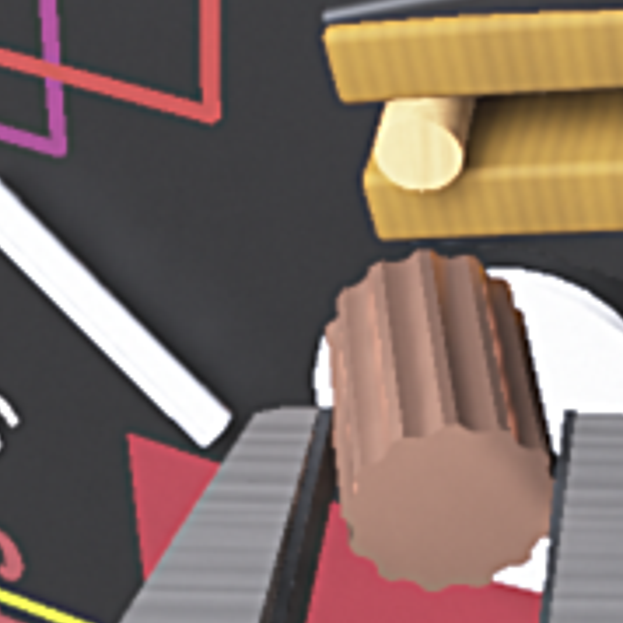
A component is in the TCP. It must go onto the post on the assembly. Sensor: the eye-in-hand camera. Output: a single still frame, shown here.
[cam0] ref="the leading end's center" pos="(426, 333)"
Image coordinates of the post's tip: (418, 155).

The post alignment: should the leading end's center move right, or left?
Left
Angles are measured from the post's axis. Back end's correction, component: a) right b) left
b
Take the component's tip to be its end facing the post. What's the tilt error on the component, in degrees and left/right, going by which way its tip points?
12° left
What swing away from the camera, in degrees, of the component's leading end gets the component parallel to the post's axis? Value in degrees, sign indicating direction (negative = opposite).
-7
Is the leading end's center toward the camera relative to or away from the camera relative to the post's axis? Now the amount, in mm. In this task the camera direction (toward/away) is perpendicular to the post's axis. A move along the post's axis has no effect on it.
Toward, 3.0 mm
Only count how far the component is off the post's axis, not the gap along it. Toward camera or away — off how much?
3.0 mm toward the camera.
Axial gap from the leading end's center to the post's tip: 28.1 mm
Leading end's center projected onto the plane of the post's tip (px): (466, 141)
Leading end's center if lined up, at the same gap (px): (372, 347)
